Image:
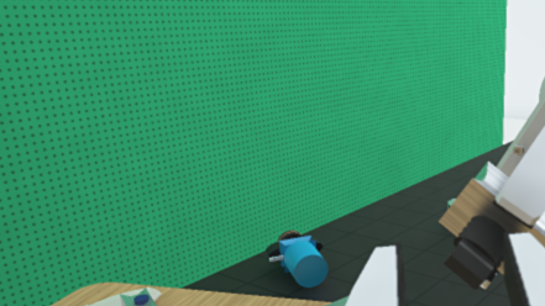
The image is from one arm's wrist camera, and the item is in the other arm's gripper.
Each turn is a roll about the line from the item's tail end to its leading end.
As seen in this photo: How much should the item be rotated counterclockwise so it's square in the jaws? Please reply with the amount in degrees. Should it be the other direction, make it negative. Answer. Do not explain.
+5

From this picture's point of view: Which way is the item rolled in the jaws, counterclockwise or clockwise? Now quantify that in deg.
5° clockwise

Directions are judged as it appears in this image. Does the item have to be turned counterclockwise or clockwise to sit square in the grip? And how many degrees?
5° counterclockwise
